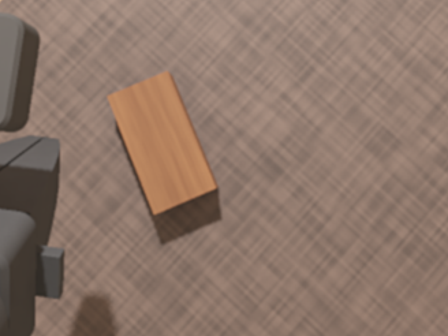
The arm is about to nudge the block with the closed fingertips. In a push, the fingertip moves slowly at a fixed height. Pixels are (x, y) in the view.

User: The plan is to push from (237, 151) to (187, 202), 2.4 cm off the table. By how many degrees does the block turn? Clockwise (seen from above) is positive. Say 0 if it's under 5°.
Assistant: 32
